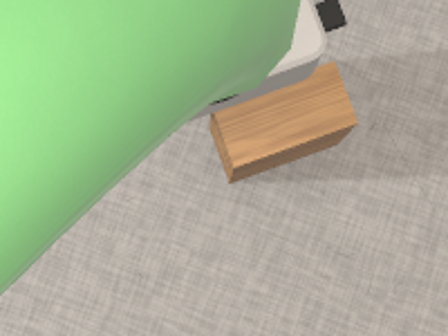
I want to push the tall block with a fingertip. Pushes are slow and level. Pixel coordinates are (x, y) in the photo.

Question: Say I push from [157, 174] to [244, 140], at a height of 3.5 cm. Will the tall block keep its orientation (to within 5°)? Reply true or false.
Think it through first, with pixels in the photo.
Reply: In the photo, it goes mostly right.
The center of mass is at [278, 126].
The push's line passes through the center of mass.
Pushing right, through the center of mass, slides it with almost no turn.
Answer: true
